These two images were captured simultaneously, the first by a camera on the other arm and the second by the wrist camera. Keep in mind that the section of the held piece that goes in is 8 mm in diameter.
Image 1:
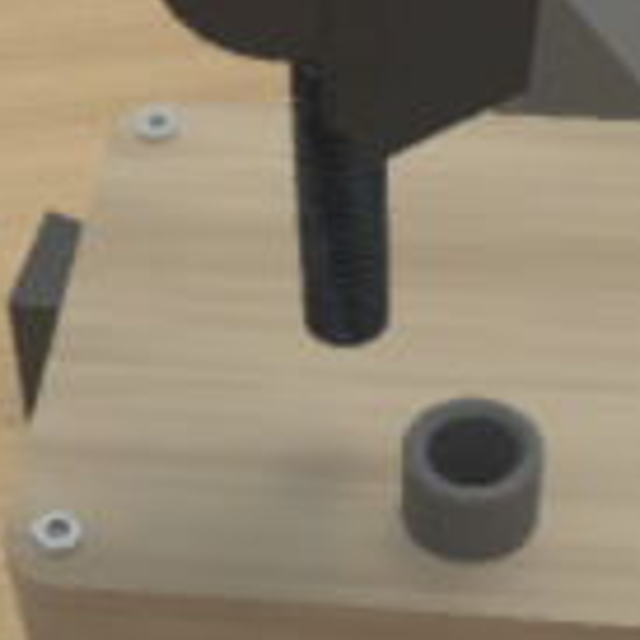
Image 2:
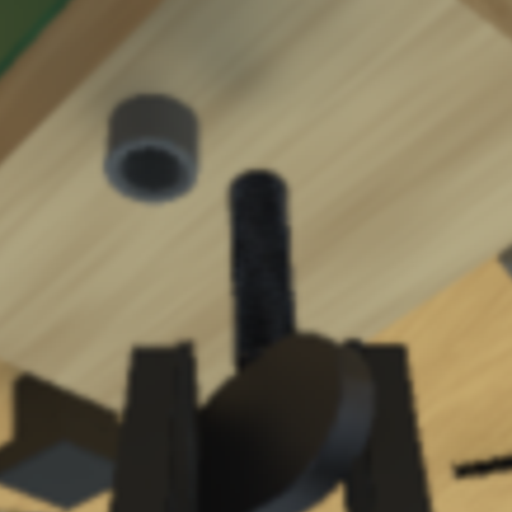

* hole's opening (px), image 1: (473, 446)
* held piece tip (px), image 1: (347, 320)
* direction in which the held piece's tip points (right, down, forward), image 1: [0.05, 0.61, 0.79]
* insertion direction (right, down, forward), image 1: [0.03, 0.58, 0.81]
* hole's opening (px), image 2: (151, 173)
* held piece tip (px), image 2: (257, 187)
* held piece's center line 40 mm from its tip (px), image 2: (270, 447)
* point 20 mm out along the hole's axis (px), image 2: (143, 286)
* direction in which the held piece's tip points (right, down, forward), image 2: [-0.06, -0.79, 0.61]
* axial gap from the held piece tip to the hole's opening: 6.2 mm
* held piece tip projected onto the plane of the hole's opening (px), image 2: (257, 154)
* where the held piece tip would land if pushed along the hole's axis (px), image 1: (347, 368)
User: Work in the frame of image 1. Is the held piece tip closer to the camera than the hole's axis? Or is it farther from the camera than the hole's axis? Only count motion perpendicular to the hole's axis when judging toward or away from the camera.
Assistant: farther
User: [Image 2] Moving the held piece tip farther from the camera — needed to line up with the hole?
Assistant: yes
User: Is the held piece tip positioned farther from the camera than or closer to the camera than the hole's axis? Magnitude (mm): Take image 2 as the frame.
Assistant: closer, 4.5 mm
